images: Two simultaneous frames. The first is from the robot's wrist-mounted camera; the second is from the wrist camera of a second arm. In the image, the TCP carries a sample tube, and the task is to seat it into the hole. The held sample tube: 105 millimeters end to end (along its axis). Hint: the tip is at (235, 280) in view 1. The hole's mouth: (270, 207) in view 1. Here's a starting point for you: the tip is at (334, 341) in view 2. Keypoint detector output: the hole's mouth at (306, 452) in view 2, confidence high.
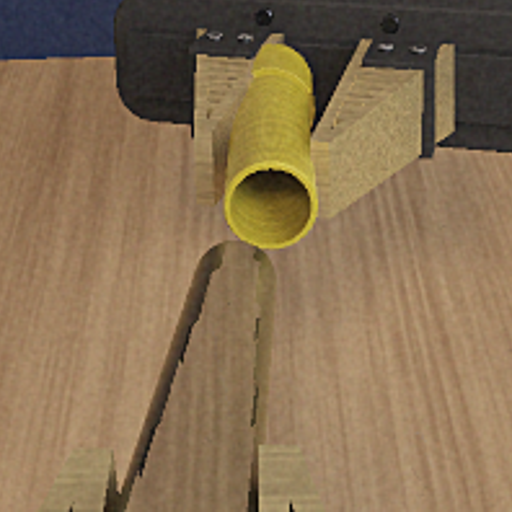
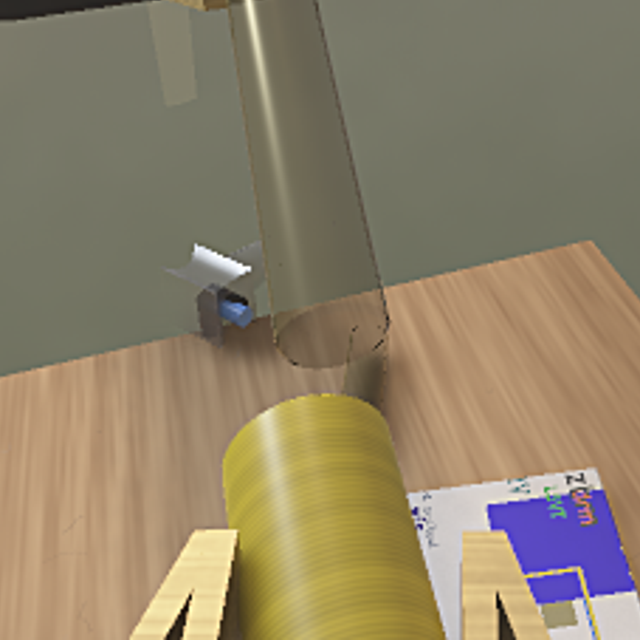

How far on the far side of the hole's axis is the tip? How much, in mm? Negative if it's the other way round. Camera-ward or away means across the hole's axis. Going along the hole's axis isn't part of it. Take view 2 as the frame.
4.9
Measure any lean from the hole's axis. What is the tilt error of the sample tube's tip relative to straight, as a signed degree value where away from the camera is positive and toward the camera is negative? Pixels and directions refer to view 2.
+14°
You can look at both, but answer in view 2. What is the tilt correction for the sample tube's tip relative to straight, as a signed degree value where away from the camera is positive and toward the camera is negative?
-14°
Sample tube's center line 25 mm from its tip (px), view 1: (225, 332)
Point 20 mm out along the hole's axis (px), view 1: (270, 261)
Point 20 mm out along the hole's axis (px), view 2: (280, 315)
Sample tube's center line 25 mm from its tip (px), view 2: (304, 180)
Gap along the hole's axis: 18.3 mm
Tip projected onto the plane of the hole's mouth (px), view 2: (365, 465)
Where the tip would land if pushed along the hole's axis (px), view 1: (238, 229)
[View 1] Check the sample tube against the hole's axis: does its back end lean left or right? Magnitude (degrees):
2° left
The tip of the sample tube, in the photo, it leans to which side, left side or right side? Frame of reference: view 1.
right
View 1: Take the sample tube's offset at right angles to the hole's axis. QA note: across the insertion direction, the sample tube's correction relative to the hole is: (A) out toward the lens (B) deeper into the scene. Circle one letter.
A
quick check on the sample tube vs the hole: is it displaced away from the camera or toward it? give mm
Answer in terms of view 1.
away from the camera, 4.7 mm
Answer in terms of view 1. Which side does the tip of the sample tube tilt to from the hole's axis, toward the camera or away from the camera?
Away
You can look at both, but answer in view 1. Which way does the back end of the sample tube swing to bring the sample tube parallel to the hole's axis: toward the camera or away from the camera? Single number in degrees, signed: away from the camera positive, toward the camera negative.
14
